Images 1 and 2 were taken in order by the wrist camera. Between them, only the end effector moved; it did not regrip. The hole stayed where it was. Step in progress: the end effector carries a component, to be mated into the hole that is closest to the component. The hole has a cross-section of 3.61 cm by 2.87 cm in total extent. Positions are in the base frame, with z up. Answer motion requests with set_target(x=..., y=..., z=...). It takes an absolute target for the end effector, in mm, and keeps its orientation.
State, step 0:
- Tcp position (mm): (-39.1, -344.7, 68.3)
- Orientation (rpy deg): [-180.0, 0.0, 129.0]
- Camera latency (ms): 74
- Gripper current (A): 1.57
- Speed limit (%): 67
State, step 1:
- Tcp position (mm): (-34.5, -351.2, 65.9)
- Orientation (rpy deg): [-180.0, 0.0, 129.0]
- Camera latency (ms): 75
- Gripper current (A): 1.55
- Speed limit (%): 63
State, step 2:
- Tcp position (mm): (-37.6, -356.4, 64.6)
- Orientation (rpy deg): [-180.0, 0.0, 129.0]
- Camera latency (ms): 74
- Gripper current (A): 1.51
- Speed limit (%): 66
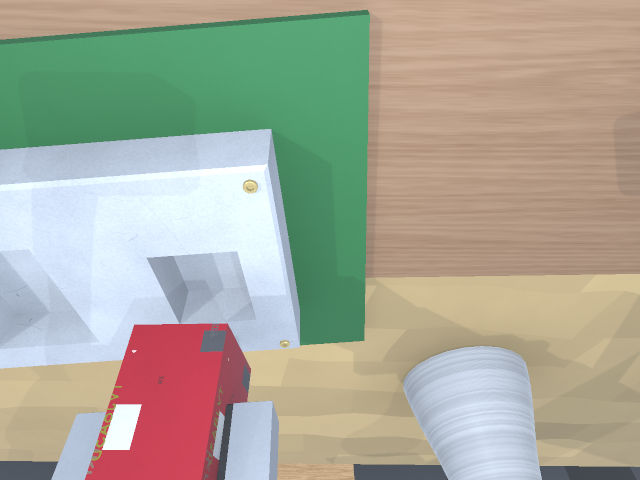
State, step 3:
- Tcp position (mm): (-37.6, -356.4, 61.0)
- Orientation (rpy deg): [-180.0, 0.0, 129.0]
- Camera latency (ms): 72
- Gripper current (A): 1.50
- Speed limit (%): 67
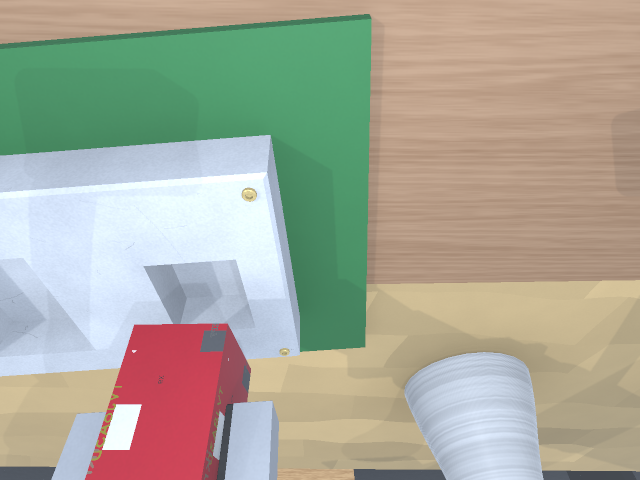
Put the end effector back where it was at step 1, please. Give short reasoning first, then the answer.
Now at (-37.6, -356.4, 61.0)
Move by (3.1, 5.2, 4.9)
x: -37.6 + 3.1 = -34.5
y: -356.4 + 5.2 = -351.2
z: 61.0 + 4.9 = 65.9
=> set_target(x=-34.5, y=-351.2, z=65.9)
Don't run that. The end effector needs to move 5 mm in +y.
set_target(x=-37.6, y=-351.4, z=61.0)
